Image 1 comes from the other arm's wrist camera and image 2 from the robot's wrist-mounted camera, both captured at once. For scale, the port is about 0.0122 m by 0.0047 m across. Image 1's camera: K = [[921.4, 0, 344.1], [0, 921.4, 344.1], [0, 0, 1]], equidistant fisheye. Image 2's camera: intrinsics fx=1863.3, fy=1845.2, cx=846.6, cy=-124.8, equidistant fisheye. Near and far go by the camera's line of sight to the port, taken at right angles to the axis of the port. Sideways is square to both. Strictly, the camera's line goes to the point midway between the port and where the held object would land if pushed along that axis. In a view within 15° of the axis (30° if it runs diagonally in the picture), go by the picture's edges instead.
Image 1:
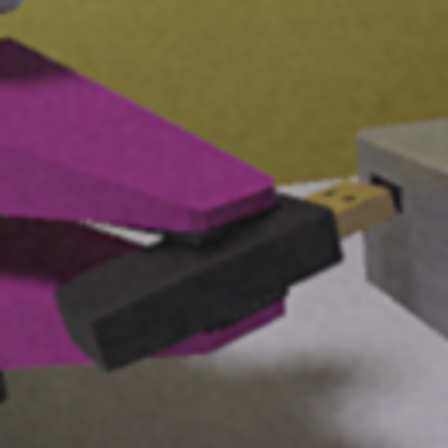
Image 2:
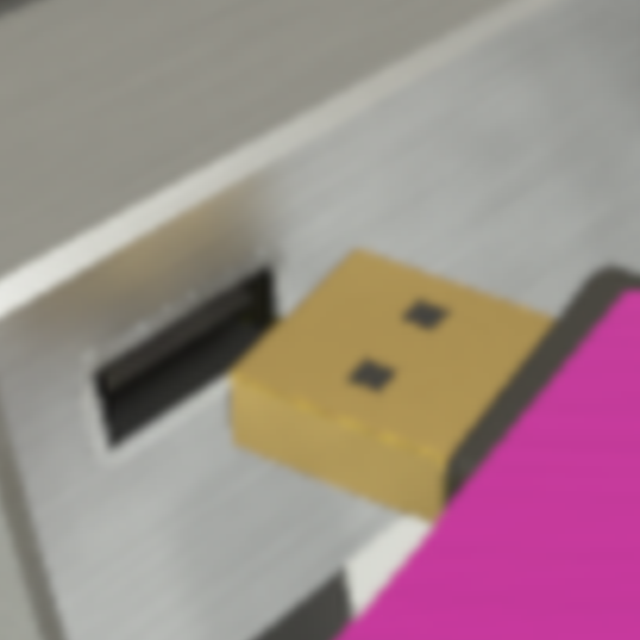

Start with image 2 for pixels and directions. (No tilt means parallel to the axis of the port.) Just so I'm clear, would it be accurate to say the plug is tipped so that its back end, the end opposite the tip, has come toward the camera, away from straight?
No

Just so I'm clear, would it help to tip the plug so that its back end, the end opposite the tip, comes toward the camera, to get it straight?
Yes

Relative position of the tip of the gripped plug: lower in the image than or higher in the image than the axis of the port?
higher

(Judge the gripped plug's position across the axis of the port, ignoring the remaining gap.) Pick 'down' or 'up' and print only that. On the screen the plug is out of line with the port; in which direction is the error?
up

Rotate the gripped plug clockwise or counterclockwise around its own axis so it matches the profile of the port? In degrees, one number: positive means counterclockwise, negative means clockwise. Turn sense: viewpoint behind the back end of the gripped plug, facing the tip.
0

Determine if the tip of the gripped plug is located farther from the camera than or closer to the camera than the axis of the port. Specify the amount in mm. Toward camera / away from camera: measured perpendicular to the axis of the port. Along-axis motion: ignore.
1.6 mm farther
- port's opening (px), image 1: (385, 192)
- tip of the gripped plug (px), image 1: (370, 196)
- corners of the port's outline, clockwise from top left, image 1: (369, 171), (401, 186), (403, 215), (371, 198)
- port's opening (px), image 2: (191, 354)
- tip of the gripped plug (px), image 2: (293, 341)
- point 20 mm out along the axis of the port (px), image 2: (519, 502)
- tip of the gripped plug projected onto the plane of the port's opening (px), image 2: (233, 314)
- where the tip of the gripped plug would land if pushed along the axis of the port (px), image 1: (393, 192)
